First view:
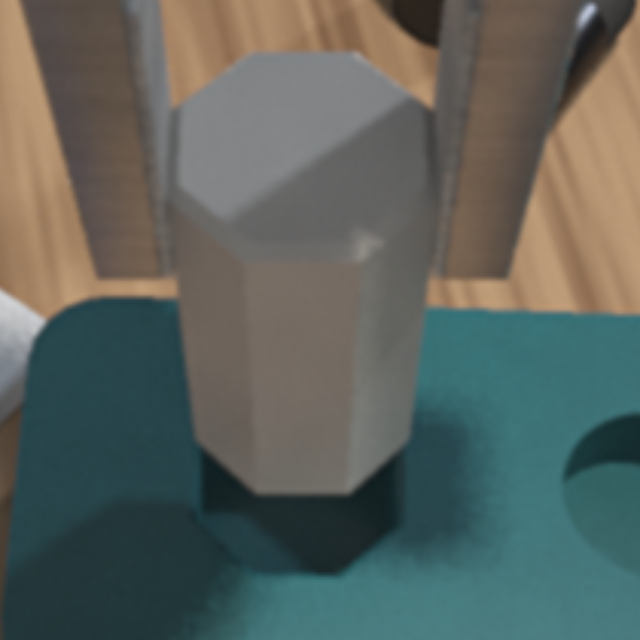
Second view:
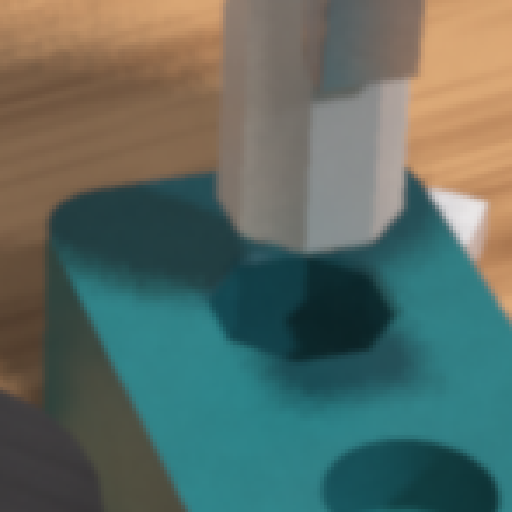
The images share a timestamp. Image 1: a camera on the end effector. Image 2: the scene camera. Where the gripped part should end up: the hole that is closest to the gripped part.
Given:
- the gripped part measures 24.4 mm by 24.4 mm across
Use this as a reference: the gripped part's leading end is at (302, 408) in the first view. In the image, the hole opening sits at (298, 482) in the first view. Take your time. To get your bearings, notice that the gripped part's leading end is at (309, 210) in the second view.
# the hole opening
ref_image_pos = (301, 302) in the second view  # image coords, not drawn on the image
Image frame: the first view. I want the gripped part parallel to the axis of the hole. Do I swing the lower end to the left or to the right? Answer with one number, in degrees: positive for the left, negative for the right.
3
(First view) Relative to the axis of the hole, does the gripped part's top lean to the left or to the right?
Left
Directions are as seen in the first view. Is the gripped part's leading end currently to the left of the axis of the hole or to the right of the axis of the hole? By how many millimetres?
Left, 0.3 mm
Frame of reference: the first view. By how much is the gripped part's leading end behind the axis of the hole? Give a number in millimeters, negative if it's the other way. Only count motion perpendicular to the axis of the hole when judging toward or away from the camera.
0.4
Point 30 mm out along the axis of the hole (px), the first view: (310, 339)
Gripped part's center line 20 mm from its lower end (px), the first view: (302, 300)
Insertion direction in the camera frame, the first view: [-0.05, 0.39, 0.92]
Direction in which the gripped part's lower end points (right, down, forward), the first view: [0.00, 0.39, 0.92]
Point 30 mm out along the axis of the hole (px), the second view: (312, 130)
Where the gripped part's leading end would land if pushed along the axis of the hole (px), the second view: (303, 301)
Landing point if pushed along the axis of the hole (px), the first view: (296, 479)
